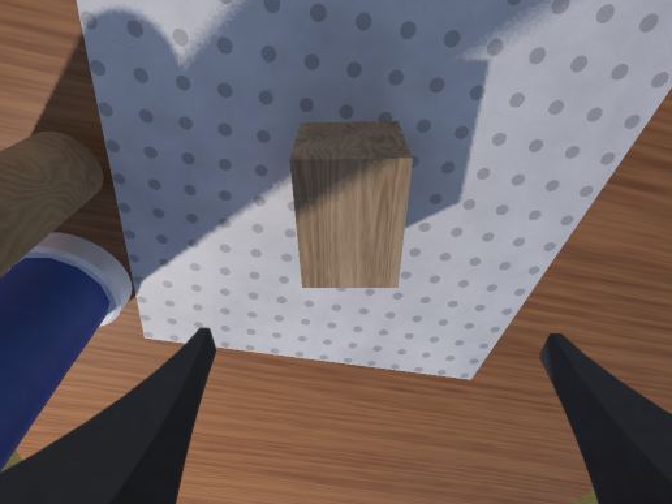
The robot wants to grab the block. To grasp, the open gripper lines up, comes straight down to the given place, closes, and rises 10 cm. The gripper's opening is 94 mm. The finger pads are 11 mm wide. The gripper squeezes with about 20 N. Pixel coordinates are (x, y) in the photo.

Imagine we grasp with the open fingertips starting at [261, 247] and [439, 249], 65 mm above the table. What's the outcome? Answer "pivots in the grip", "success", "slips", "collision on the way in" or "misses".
misses
